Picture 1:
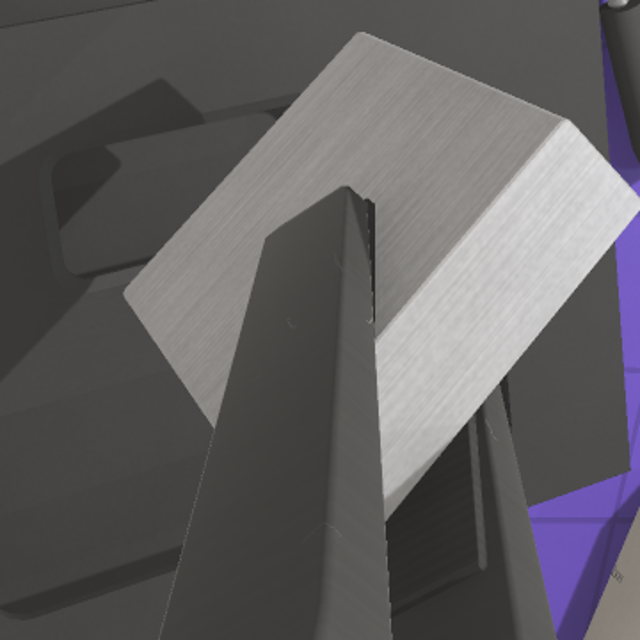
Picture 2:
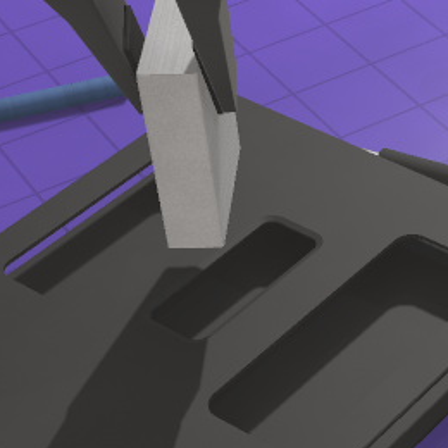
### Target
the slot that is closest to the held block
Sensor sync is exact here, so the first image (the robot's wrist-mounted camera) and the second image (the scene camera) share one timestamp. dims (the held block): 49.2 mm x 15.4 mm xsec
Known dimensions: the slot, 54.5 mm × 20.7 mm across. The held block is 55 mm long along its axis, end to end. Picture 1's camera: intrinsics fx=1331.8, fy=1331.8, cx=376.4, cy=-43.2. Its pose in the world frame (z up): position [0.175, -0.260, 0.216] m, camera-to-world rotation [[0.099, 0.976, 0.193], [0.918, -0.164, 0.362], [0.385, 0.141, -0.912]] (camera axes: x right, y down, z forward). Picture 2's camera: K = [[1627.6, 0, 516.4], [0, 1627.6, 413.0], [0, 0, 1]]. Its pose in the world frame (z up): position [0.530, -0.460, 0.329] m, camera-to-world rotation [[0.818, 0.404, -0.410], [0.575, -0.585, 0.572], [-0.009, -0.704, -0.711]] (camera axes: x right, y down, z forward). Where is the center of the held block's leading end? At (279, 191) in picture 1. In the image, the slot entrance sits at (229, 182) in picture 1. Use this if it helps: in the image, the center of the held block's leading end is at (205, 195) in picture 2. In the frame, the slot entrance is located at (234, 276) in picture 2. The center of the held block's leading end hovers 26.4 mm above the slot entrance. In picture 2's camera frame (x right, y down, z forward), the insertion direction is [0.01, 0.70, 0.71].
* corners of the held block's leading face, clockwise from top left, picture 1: (360, 28), (426, 96), (196, 357), (119, 293)
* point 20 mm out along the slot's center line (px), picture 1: (267, 223)
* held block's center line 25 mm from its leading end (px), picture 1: (348, 247)
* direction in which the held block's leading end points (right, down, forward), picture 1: [-0.41, -0.12, 0.90]
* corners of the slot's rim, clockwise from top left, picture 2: (143, 313), (269, 216), (321, 240), (197, 341)
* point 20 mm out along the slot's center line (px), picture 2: (225, 222)
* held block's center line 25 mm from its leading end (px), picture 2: (193, 121)
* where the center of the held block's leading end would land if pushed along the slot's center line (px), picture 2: (218, 266)
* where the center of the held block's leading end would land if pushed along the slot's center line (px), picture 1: (226, 141)

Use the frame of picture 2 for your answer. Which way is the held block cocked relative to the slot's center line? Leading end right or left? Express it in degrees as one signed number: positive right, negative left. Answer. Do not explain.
-1

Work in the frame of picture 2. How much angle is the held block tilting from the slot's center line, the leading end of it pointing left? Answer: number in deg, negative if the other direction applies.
1

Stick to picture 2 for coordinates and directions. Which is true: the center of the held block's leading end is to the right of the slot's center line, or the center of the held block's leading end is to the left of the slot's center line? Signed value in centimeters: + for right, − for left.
-0.4

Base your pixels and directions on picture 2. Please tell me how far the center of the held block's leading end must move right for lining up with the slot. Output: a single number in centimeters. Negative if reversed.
0.4

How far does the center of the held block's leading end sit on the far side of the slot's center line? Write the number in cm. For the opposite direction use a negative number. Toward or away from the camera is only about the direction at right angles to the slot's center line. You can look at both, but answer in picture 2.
0.5

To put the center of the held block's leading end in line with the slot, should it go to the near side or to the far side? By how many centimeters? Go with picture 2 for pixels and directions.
near side, 0.5 cm

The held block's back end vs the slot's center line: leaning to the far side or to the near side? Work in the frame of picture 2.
far side

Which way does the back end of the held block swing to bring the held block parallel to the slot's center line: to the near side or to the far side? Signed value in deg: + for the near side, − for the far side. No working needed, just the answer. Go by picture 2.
2

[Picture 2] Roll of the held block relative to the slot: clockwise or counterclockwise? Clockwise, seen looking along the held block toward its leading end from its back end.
counterclockwise

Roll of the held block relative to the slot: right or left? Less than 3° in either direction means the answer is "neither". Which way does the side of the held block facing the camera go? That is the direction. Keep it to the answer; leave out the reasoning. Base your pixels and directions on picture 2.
right

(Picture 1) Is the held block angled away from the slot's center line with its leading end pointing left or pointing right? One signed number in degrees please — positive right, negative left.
-2

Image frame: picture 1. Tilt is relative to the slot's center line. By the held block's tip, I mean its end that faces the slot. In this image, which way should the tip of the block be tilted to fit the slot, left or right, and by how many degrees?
Right, 2 degrees

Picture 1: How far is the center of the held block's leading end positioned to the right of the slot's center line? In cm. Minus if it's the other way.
0.0
